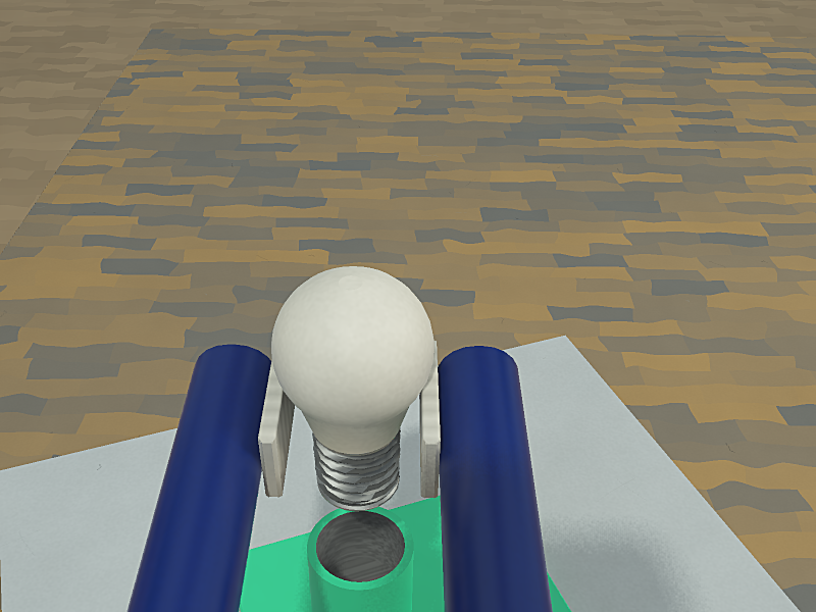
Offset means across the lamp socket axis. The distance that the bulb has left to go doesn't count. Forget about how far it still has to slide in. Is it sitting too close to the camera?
Yes
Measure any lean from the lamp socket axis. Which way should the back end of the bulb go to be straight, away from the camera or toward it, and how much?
Away from the camera, 2 degrees.
